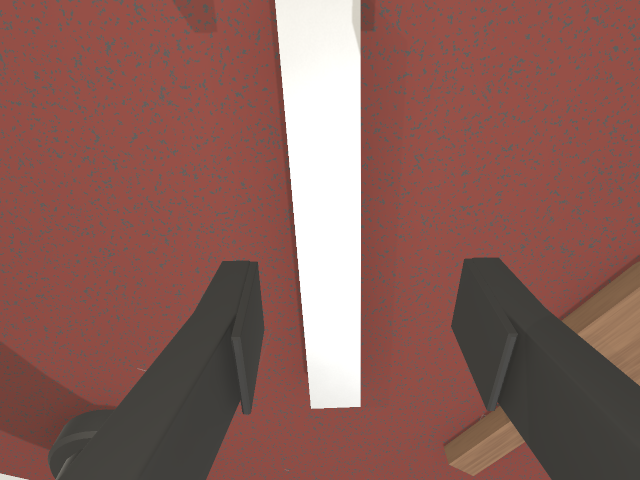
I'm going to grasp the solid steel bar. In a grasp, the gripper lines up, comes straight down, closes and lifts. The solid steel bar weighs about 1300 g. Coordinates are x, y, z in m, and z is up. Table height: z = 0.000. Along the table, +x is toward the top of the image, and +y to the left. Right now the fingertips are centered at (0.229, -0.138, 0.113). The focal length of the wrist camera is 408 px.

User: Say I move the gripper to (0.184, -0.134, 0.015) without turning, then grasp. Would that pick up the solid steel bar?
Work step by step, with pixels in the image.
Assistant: Open fingertips: (281, 249) and (376, 248)
Their height above the table: 0.015 m
Way in: clear.
The fingers overlap it by 0.008 m from their tips.
Width at the pads: 0.031 m
Once gripped, the pads press on it head-on.
Weight: about 1300 g
Center of mass: (328, 242), 0.002 m horizontally from the middle of where it's gripped
The pads can hold that.
Answer: Yes.

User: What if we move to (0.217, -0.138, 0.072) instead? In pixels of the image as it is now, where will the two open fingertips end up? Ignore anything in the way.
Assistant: (277, 252) and (416, 250)
